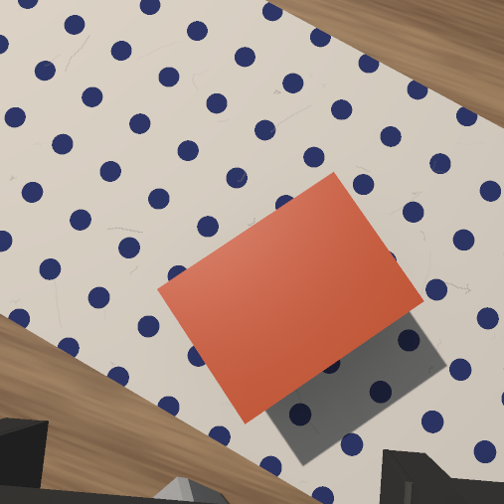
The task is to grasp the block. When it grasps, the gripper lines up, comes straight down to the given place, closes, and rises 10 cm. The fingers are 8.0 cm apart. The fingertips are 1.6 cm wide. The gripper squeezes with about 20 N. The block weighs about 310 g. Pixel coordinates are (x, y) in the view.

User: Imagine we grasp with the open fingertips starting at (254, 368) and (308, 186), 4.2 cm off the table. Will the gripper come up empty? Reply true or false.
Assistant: true
